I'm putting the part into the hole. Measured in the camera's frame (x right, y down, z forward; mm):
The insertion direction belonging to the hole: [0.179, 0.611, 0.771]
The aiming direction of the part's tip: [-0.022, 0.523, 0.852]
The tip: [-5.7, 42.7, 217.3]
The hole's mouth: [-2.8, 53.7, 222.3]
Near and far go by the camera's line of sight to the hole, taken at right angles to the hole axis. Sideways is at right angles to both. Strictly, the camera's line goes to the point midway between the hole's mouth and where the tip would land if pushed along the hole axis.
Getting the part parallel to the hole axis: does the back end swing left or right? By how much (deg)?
8 degrees left
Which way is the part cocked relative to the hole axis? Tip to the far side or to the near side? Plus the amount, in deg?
11 degrees to the far side
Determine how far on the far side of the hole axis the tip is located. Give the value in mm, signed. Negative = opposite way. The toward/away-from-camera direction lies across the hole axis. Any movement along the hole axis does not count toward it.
5.4
